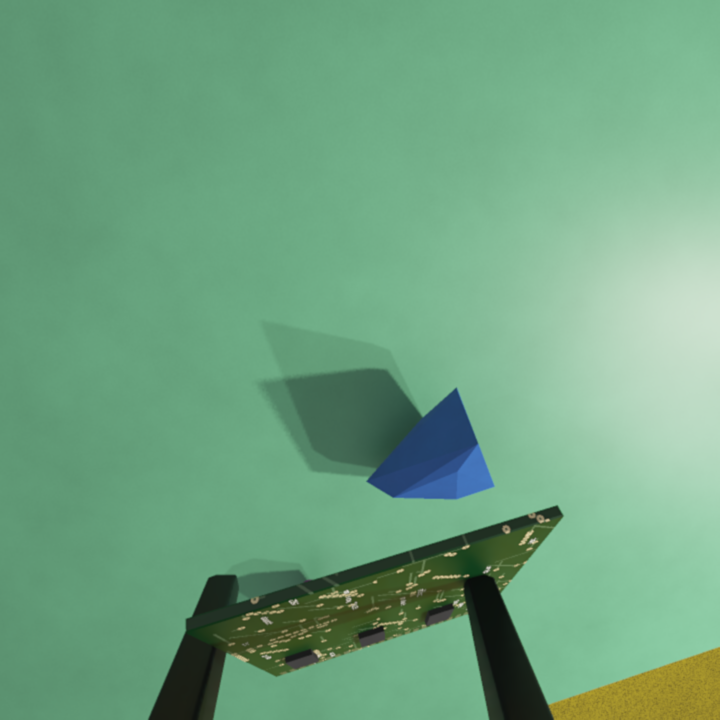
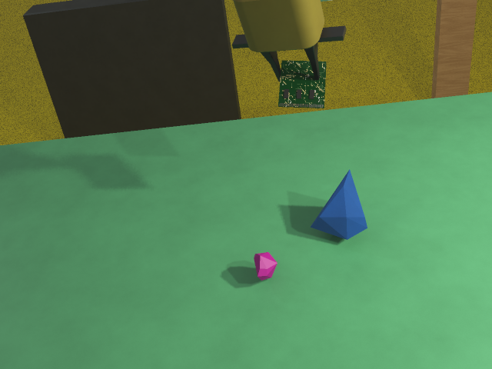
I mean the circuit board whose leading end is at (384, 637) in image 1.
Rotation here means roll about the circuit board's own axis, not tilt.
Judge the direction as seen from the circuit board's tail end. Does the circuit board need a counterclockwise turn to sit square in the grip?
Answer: No

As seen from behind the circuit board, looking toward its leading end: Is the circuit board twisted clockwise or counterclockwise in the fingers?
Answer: Counterclockwise

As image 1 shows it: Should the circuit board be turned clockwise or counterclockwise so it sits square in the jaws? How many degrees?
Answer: Clockwise, 15°
